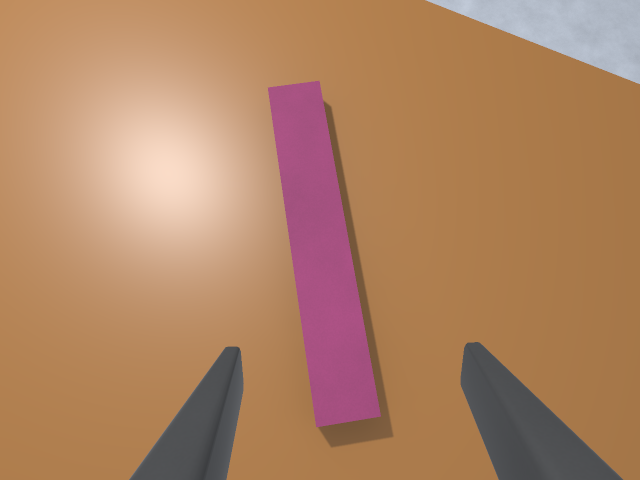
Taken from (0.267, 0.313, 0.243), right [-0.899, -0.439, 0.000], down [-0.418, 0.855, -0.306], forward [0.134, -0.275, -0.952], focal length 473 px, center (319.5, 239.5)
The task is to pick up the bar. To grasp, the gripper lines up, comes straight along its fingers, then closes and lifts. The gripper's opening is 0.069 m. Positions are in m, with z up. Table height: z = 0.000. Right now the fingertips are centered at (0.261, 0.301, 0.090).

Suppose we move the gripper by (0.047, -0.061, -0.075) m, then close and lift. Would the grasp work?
Yes.

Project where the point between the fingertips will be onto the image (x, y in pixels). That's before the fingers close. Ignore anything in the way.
(309, 220)
